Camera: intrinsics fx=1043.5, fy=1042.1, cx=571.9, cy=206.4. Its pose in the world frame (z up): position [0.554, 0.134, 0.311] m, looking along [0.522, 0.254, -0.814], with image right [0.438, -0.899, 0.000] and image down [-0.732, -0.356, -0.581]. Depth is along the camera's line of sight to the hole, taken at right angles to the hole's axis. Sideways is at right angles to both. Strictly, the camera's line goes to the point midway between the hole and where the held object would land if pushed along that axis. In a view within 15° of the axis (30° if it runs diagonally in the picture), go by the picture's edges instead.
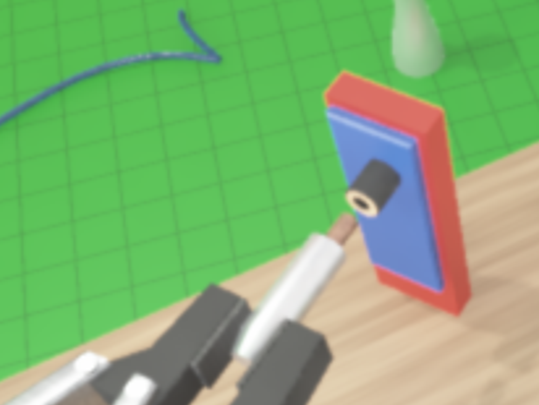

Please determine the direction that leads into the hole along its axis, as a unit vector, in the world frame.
[1.00, 0.00, 0.00]
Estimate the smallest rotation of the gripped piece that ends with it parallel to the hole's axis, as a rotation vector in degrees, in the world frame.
[0, 0, 0]
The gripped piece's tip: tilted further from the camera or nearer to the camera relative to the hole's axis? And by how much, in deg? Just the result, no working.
0°
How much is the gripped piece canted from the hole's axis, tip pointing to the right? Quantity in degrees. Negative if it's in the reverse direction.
0
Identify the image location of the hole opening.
(361, 203)
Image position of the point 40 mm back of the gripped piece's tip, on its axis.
(263, 335)
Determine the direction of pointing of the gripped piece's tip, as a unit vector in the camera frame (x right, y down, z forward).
[0.44, -0.73, 0.52]
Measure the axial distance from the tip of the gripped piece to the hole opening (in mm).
5.2 mm
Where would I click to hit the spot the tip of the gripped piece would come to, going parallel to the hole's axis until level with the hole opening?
(361, 203)
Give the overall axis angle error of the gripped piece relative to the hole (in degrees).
0°
